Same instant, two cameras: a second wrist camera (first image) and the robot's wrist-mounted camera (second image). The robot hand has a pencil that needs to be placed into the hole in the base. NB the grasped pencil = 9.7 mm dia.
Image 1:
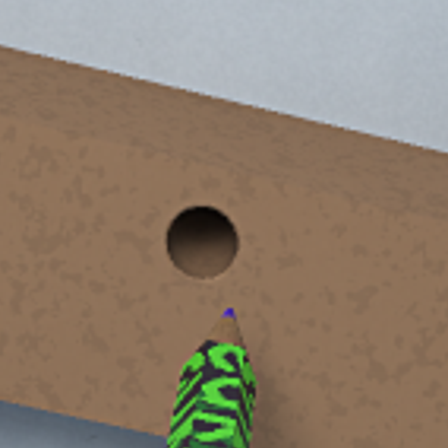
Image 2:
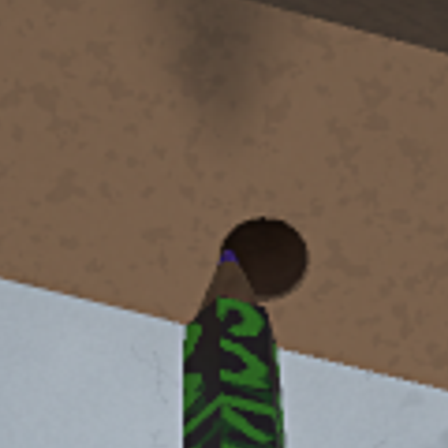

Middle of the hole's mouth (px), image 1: [202, 243]
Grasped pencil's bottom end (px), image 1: [229, 310]
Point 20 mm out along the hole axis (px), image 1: [192, 289]
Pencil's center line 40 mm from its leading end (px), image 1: [210, 435]
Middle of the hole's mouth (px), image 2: [263, 259]
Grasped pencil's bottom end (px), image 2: [228, 253]
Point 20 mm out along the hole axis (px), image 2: [266, 340]
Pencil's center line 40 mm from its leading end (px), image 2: [234, 424]
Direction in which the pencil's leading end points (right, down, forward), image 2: [-0.03, -0.36, 0.93]
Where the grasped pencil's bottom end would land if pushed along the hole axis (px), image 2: [228, 211]
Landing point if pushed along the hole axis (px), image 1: [233, 284]

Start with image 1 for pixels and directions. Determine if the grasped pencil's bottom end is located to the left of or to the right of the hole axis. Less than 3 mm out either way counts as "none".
Right

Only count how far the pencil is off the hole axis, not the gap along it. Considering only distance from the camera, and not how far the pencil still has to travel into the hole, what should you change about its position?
Move it closer to the camera

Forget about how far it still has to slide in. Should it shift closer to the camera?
Yes

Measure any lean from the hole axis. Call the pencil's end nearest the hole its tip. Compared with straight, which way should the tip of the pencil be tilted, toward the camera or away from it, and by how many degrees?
Away from the camera, 2.6°
